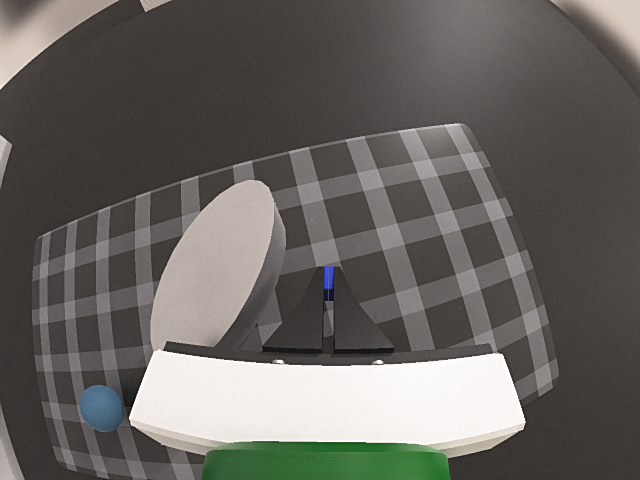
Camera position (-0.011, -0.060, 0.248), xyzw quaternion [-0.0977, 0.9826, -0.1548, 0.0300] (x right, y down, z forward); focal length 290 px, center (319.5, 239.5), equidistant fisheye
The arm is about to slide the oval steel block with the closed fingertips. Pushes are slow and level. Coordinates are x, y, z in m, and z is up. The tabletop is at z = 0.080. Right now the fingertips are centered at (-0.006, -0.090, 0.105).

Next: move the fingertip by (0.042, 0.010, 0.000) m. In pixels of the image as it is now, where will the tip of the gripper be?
(245, 275)

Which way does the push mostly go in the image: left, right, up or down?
left

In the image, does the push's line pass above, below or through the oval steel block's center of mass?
Through it

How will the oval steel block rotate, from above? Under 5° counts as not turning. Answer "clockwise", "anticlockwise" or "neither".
neither
